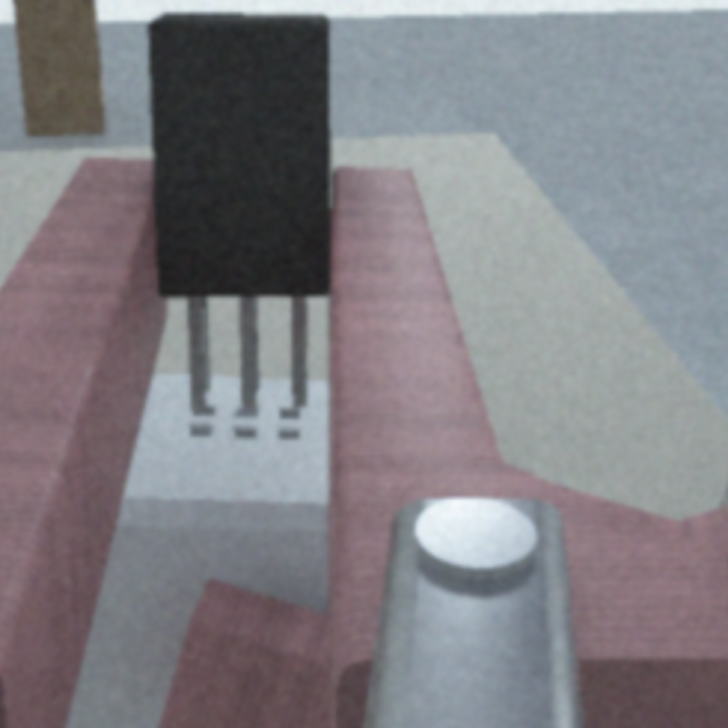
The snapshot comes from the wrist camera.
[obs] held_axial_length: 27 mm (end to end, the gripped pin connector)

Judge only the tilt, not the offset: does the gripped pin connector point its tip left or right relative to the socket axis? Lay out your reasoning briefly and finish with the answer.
Tip at [250, 397]
20 mm back along its center line: [244, 118]
If it were straight, that would be at [260, 128]
The difference has a component of 16.6 px left
At about 15.17 px/mm, that's 16.6 / 15.17 = 1.1 mm
Its tail end leans asin(1.1 / 20) = 3° that way, so its tip points right
Answer: right
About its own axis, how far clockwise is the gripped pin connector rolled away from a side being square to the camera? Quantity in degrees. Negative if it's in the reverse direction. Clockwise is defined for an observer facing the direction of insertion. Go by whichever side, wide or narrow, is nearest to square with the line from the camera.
3
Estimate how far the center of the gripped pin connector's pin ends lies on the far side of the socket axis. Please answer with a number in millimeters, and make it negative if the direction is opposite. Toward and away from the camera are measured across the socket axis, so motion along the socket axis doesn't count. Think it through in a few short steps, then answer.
Tip at [250, 397], socket at [246, 421]
Gap along the axis ≈ 8.6 mm
Pushed straight in, it lands at [246, 500]
Its miss has a component of 78.7 px to the near side
Scale that way ≈ 6.56 px/mm
Offset = 78.7 / 6.56 = 12.0 mm
Answer: -12.0
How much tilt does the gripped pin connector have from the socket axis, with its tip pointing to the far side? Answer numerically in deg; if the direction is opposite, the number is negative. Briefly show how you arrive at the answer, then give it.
If it were straight, the gripped pin connector would be seen about 62° from end-on
It's seen about 71° from end-on
Its tail end leans 71 - 62 = 9° to the far side, so its tip points to the near side
Answer: -9
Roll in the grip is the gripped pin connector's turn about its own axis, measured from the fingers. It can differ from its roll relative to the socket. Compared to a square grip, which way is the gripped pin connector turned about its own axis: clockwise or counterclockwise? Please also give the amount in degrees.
0°
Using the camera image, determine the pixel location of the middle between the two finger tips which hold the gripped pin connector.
[249, 244]
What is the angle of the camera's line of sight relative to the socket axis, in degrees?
61
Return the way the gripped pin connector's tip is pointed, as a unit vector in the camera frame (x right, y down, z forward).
[-0.02, 0.97, 0.26]
